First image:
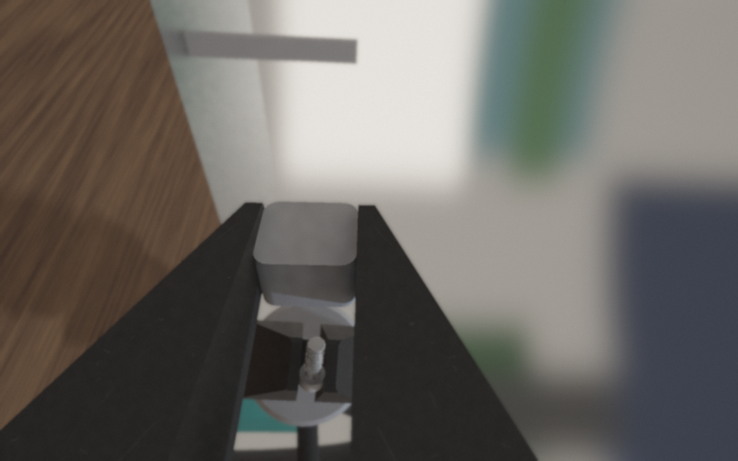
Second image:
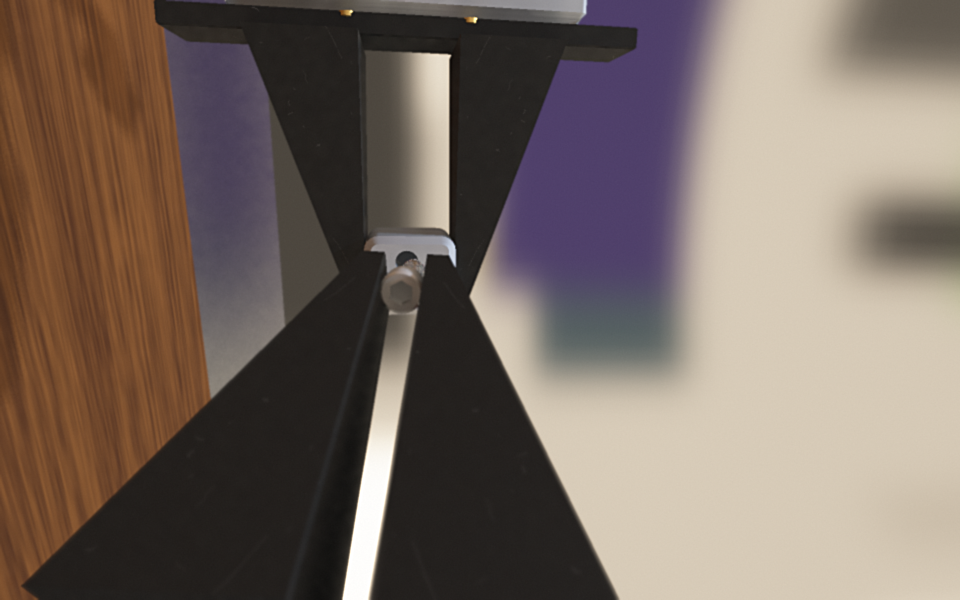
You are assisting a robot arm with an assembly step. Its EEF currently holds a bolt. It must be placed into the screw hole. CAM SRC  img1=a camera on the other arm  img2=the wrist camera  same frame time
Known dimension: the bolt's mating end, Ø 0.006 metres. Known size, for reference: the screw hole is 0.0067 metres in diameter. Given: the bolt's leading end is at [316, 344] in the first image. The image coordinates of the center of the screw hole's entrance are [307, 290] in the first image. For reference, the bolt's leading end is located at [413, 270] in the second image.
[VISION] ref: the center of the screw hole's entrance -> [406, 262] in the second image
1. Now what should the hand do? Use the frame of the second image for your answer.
Swing the bolt's back end 7° to the right, pivoting on its tip. Move the bolt 1 mm to the left and 3 mm toward the bottom of the picture. Then push it straight in.
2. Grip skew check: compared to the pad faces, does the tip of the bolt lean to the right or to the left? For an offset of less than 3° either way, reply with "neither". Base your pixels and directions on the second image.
neither
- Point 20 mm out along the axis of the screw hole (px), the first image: [312, 327]
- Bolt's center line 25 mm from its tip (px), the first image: [311, 380]
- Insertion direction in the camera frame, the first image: [0.03, -0.70, -0.71]
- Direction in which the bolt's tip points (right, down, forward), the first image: [0.16, -0.71, -0.68]
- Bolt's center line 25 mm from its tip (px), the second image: [401, 292]
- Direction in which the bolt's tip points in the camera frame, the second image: [0.00, -0.23, 0.97]
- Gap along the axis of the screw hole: 26 mm
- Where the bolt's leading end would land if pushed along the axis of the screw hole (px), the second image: [411, 252]
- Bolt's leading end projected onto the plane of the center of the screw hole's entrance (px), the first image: [311, 298]
